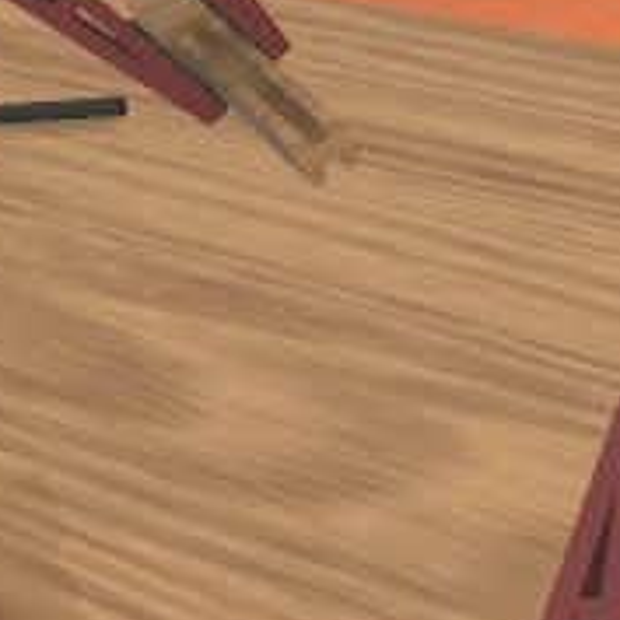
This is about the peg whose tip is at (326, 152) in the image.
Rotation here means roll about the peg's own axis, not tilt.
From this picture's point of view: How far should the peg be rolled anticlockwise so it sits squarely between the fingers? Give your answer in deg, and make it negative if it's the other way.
16
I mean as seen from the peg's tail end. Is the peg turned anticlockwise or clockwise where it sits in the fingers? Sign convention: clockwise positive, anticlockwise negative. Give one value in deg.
-16
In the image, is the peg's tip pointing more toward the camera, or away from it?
Toward
